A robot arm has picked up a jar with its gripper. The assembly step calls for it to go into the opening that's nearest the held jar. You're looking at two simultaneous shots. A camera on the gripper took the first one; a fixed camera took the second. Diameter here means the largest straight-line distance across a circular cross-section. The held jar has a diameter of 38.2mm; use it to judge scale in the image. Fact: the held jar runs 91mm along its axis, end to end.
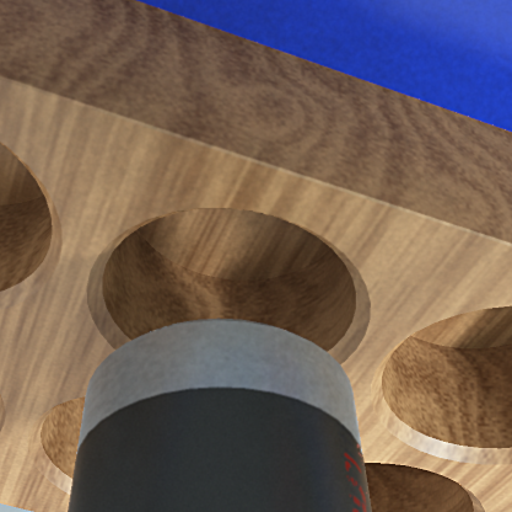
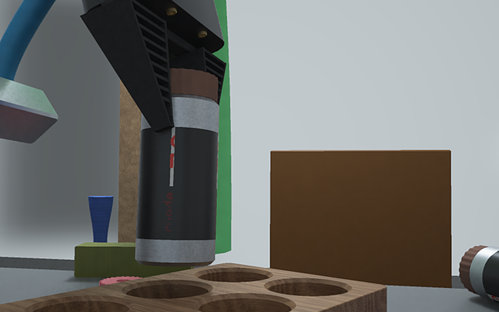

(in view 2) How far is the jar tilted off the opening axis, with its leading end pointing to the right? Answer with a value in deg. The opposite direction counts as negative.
-1

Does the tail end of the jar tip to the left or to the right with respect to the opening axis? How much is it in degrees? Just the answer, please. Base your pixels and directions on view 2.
right, 1°

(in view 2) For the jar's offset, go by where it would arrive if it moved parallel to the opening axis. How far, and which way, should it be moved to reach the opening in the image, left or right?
3.4 mm left

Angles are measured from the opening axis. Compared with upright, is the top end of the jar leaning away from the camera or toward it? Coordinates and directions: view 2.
away

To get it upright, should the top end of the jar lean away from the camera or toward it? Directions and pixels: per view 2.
toward

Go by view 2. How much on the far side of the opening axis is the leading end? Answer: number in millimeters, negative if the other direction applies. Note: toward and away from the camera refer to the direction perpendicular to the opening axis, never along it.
-1.9

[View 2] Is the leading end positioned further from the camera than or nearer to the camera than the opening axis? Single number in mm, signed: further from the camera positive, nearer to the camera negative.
-1.9
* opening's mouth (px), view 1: [227, 310]
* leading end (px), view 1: [219, 395]
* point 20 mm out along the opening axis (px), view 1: [215, 429]
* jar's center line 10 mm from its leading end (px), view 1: [219, 459]
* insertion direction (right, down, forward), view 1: [0.08, -0.62, 0.78]
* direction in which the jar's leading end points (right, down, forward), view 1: [0.00, -0.61, 0.79]
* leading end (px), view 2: [175, 263]
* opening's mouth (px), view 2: [167, 288]
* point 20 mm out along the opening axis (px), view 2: [168, 246]
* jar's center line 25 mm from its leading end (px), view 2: [177, 211]
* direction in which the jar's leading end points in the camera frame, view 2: [-0.02, 0.99, -0.11]
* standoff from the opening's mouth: 12.2 mm
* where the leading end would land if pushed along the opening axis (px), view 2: [175, 289]
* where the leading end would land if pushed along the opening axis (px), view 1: [226, 326]
